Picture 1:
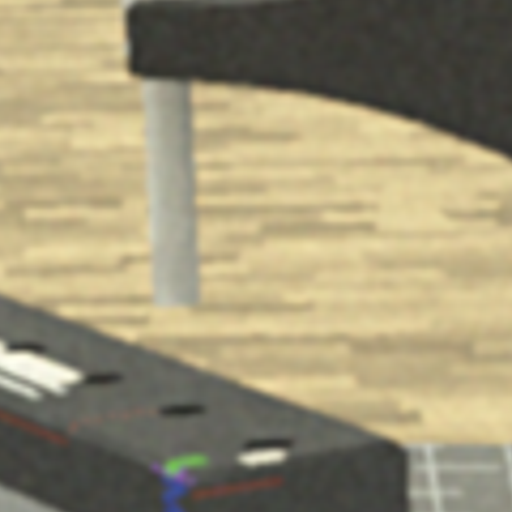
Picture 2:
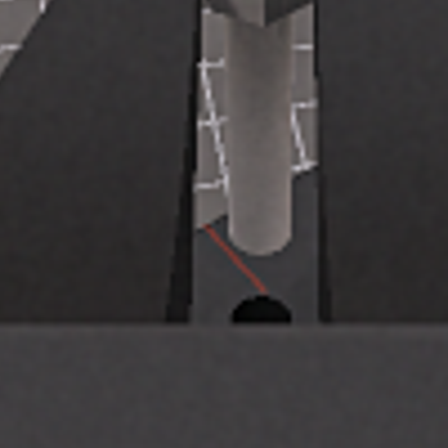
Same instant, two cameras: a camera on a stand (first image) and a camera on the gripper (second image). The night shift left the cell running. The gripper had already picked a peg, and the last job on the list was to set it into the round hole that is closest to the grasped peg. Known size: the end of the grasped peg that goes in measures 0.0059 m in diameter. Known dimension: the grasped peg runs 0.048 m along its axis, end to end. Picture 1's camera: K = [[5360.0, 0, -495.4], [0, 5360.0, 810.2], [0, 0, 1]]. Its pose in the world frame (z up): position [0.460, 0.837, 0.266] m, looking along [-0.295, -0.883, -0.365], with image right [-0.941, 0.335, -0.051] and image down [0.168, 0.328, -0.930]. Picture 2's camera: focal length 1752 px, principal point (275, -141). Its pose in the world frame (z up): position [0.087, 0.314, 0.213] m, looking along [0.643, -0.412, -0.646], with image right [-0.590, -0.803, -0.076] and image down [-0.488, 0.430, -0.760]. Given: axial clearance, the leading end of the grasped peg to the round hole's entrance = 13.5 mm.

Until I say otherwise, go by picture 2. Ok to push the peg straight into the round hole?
Yes. It's lined up and straight, so push it straight in.
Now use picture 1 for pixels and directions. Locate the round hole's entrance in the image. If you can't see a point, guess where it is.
(182, 410)
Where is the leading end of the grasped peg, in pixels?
(177, 302)
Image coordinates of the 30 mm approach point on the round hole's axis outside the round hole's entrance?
(170, 170)
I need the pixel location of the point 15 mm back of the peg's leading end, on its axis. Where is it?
(171, 182)
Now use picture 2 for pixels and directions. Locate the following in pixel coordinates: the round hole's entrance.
(261, 321)
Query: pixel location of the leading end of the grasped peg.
(260, 230)
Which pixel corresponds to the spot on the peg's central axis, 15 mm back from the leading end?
(259, 118)
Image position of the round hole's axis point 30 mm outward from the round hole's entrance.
(258, 106)
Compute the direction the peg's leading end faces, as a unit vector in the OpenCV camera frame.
[0.00, 0.79, 0.61]
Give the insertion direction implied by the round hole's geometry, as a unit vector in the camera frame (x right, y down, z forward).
[0.00, 0.80, 0.60]
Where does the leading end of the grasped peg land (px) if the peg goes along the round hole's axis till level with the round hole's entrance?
(261, 321)
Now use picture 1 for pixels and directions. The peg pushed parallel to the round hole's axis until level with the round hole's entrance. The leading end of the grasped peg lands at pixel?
(182, 410)
